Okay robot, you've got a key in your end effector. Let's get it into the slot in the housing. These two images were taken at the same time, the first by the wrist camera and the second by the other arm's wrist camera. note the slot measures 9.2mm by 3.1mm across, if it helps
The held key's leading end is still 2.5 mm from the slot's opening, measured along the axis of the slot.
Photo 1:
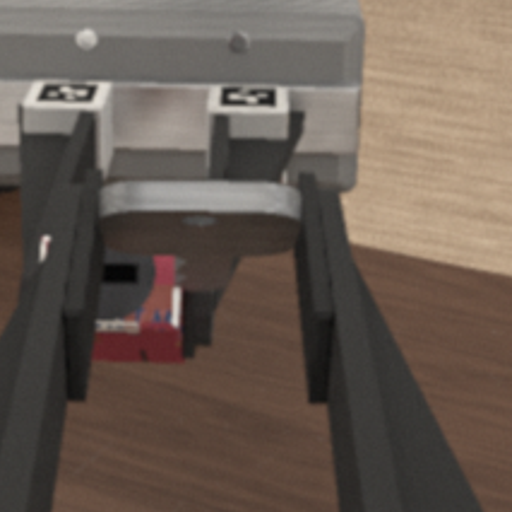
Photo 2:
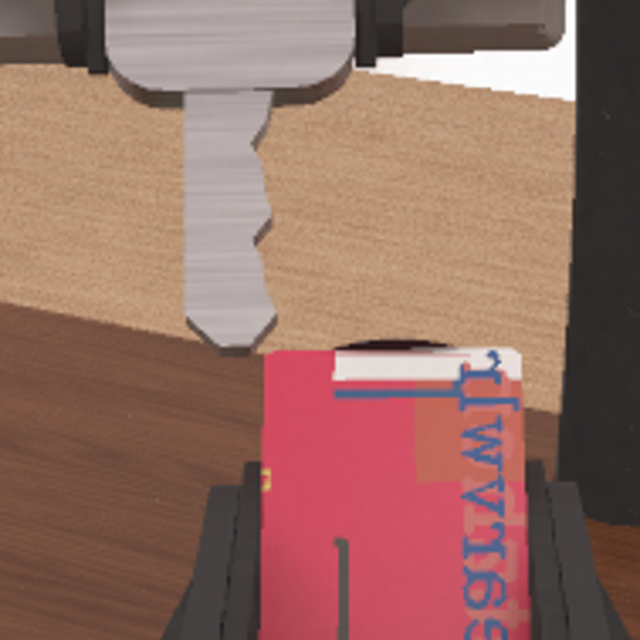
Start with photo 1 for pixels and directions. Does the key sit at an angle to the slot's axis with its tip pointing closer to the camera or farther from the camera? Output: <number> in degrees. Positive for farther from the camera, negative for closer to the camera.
3.6

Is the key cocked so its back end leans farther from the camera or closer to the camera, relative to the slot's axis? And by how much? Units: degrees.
3.6 deg closer

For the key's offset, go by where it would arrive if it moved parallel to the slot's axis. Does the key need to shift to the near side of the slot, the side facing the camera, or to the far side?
far

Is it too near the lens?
Yes
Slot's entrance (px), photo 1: (107, 273)
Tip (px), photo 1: (199, 283)
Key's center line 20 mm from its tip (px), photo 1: (199, 253)
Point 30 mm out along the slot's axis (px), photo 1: (83, 211)
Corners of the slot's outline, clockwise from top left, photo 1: (77, 262), (139, 264), (137, 284), (75, 282)
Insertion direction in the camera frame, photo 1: [0.01, 0.36, 0.93]
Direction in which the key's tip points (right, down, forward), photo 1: [-0.03, 0.31, 0.95]
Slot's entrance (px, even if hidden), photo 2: (395, 369)
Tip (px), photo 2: (235, 351)
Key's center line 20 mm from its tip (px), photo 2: (232, 149)
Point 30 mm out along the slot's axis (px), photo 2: (393, 58)
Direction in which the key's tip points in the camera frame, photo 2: [0.05, 0.93, -0.37]
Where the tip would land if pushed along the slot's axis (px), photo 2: (235, 378)
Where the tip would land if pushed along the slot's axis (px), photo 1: (199, 287)
